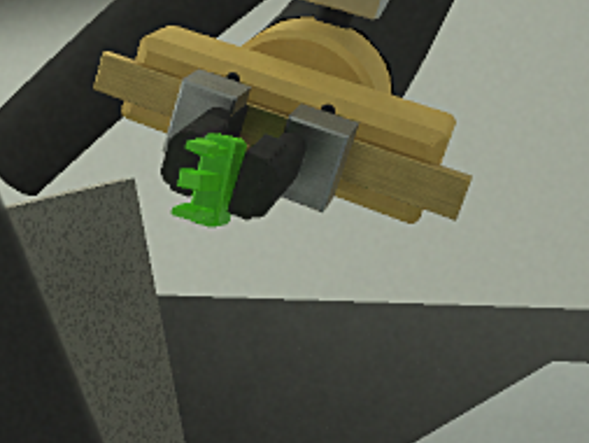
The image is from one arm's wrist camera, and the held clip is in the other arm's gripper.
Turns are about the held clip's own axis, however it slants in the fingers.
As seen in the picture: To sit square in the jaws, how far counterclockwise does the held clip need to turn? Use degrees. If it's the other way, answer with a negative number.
-7
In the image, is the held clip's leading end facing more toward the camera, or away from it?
toward
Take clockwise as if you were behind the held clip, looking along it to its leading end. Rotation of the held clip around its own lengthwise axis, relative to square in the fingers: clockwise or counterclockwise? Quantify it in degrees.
7° clockwise
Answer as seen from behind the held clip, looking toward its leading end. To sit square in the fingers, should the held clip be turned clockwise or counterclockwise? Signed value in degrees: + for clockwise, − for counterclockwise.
-7
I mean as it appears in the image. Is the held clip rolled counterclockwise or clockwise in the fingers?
counterclockwise
